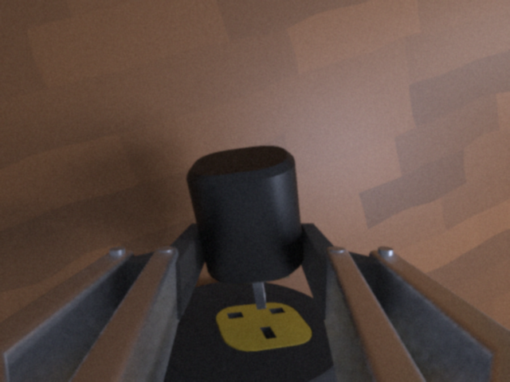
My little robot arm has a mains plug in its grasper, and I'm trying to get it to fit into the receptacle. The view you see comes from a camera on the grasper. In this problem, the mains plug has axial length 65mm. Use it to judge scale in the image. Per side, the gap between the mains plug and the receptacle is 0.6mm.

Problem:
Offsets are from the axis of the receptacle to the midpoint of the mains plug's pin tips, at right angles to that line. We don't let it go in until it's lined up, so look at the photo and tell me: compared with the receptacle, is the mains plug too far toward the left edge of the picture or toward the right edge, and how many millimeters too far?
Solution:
Toward the left edge, 2 mm

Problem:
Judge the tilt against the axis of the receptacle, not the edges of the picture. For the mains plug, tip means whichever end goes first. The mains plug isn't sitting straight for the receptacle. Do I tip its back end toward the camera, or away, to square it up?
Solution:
Away

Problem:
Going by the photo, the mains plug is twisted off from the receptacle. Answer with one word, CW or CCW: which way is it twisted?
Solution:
CW

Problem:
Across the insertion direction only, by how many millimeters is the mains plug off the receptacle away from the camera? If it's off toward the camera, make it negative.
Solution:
-2 mm

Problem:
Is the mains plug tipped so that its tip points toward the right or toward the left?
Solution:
Its tip points toward the right.
